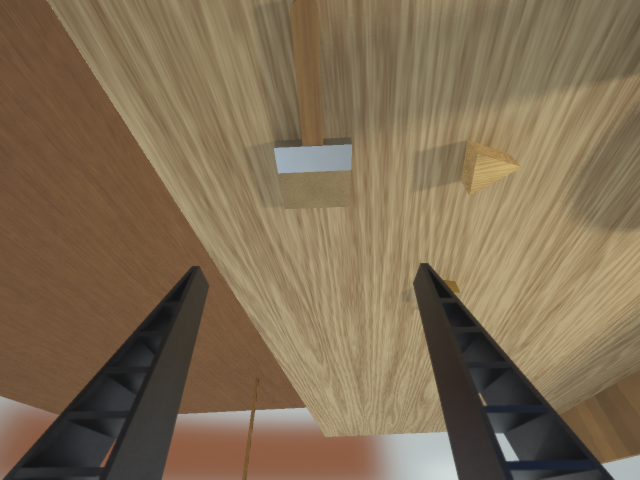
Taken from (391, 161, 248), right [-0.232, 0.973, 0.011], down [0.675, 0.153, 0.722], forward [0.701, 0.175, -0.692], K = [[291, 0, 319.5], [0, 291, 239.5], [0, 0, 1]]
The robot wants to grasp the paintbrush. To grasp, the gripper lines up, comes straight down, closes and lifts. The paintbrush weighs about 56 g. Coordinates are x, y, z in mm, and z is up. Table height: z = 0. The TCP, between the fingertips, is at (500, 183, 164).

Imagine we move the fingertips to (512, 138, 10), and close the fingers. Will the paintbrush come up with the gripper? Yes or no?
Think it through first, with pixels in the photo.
Open fingertips: (197, 129) and (317, 127)
Their height above the table: 10 mm
Way in: a finger hits the paintbrush at (317, 137).
Answer: No

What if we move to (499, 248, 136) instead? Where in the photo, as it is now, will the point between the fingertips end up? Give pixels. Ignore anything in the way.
(420, 249)

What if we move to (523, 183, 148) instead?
(302, 275)
